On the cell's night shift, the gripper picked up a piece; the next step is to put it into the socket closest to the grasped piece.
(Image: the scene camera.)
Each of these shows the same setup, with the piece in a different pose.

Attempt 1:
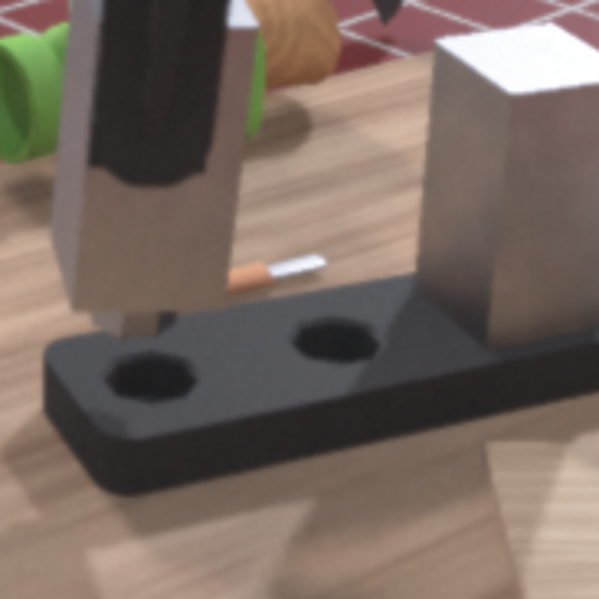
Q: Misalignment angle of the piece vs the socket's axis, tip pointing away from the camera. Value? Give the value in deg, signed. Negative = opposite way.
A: 1
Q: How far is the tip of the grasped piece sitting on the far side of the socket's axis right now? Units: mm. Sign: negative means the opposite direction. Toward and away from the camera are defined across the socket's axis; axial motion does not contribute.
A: -1.9
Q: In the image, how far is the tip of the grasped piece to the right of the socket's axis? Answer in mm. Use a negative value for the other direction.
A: -3.5
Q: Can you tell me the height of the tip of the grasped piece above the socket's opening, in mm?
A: 11.4 mm

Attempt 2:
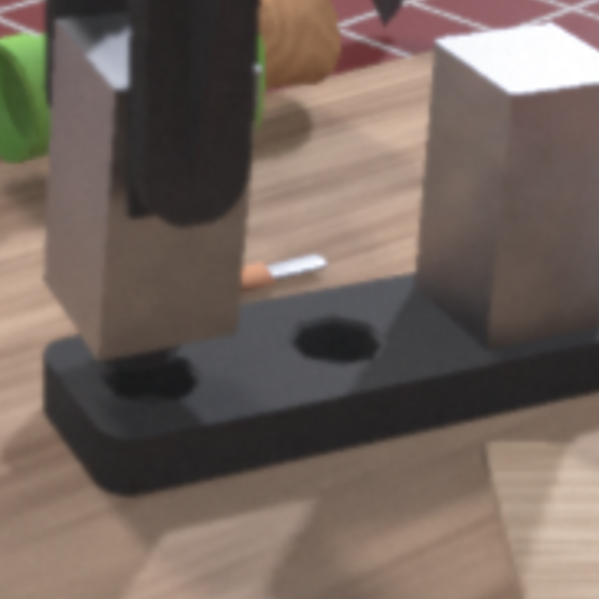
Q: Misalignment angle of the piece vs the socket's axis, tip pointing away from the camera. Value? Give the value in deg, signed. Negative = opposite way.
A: 4
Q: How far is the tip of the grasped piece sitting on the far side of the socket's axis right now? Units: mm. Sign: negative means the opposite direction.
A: 5.1
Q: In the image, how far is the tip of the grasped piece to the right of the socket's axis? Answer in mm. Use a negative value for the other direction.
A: -2.6
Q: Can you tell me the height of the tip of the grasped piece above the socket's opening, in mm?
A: 2.1 mm

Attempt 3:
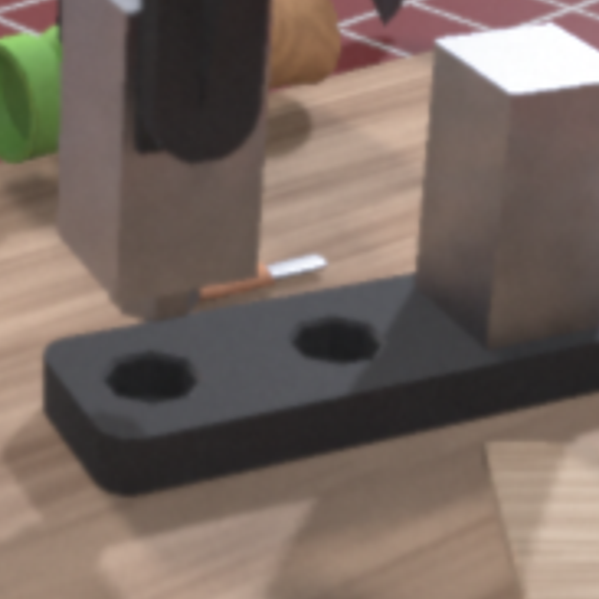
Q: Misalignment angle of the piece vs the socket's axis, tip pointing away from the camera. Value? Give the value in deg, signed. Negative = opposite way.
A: 0
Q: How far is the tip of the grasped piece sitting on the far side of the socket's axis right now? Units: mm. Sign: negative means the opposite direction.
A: 0.0
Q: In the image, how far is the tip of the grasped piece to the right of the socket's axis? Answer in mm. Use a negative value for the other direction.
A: 0.0
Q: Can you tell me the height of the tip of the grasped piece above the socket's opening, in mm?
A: 13.3 mm

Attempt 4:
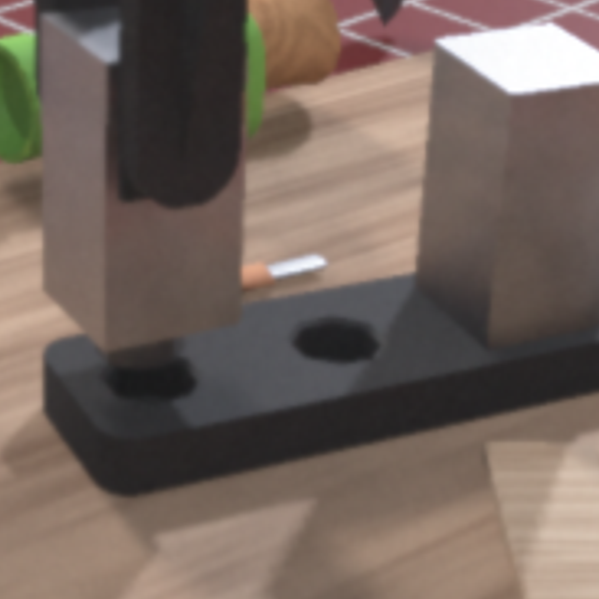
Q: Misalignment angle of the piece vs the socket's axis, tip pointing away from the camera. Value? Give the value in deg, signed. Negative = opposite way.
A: -3
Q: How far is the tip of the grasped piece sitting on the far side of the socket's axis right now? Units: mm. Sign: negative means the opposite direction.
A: 2.6
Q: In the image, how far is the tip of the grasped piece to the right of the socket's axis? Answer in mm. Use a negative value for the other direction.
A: -2.0
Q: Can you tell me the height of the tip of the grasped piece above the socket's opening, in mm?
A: 3.0 mm

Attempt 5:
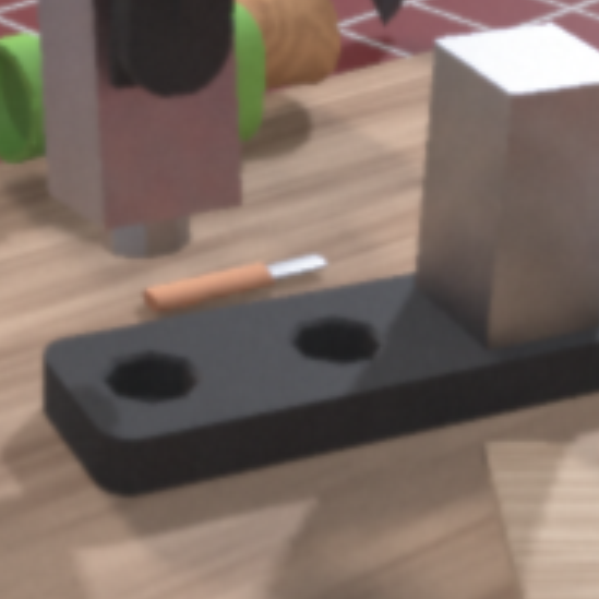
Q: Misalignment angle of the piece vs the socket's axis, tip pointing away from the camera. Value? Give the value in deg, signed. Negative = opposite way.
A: -9
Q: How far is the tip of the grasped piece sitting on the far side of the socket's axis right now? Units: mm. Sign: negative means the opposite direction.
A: 10.7
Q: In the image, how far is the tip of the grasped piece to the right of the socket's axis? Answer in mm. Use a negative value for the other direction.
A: -1.6
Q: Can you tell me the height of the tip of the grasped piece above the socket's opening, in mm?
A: 17.3 mm

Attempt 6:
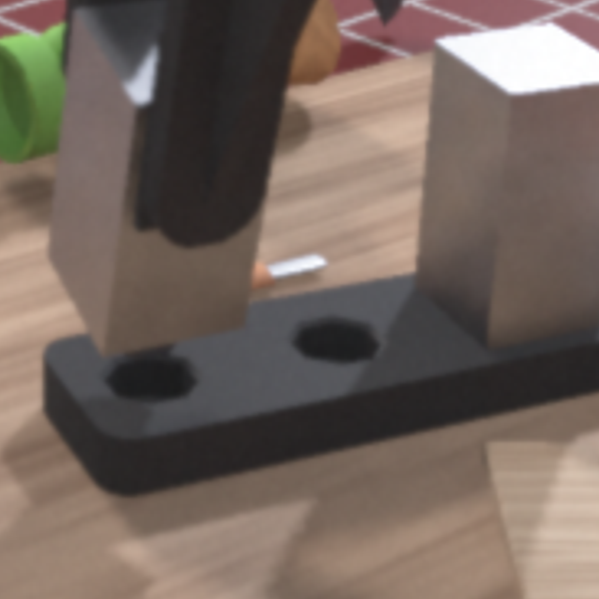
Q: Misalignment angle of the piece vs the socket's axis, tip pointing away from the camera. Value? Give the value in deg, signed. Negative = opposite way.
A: 12
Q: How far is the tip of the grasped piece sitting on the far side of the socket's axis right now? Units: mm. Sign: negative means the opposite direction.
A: -0.1
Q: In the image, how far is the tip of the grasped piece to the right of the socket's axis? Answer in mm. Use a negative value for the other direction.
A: -2.2
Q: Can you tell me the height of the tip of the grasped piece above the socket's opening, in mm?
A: 8.2 mm

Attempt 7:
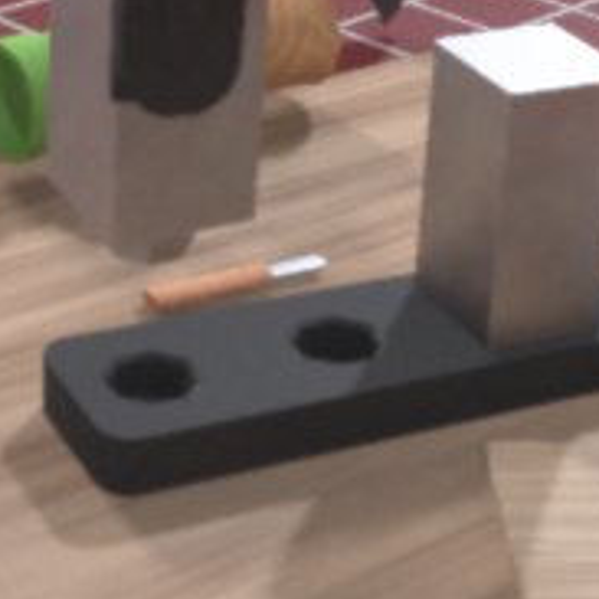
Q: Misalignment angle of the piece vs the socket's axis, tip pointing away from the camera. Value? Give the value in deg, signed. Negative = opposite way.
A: 4
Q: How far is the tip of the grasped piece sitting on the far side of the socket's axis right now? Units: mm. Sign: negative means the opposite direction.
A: -4.0
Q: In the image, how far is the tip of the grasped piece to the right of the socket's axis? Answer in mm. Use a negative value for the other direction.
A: -1.4
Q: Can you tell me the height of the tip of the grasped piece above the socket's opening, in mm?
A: 25.2 mm
